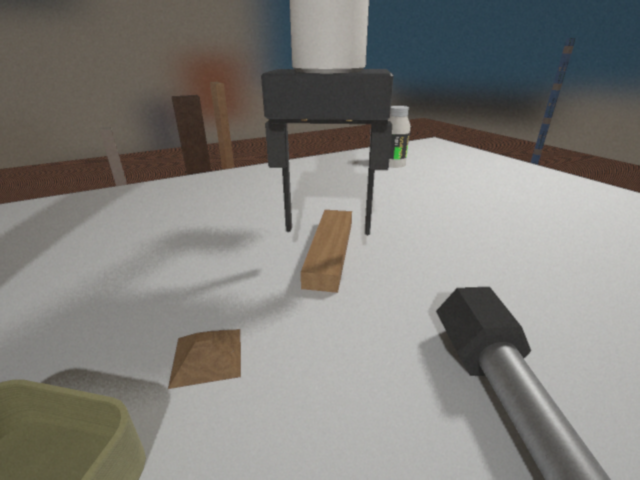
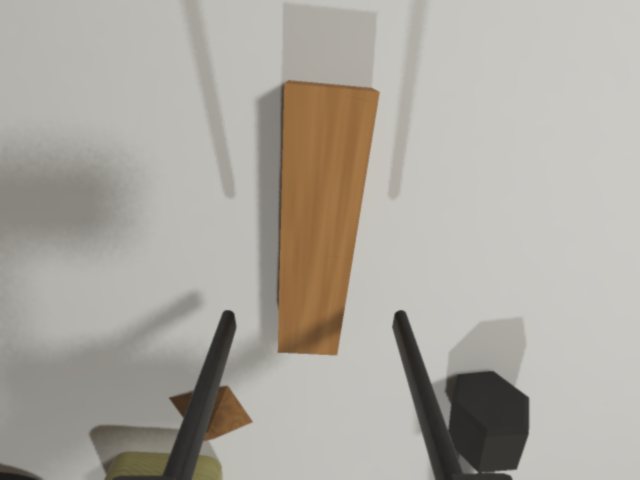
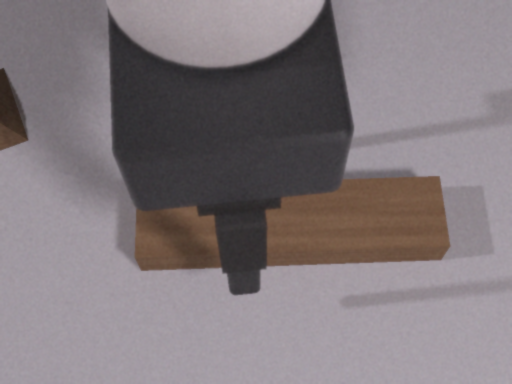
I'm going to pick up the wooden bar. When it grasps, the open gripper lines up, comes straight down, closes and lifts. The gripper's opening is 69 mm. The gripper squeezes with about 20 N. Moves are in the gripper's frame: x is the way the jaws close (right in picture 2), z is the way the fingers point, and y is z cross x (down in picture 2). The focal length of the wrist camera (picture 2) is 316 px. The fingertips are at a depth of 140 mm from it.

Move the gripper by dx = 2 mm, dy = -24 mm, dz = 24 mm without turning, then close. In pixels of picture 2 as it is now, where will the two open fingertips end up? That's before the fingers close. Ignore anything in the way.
[245, 243] and [392, 244]

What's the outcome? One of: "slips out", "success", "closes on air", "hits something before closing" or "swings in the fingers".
success
